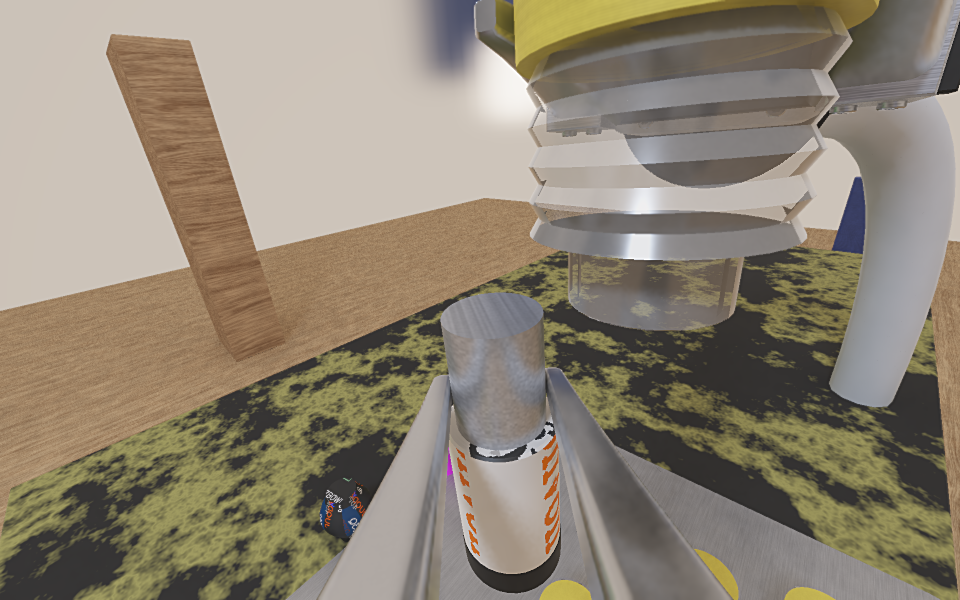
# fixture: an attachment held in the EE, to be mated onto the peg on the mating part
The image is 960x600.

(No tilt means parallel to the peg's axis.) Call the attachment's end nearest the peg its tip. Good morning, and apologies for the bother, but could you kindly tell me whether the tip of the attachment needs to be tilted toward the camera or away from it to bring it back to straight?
Away
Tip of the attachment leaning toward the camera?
Yes
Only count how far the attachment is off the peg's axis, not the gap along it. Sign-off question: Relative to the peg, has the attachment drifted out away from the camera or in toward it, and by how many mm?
In toward the camera, 9.1 mm
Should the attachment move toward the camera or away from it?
away
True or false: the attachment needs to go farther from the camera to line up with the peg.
True
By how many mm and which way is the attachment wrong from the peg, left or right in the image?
30.5 mm right
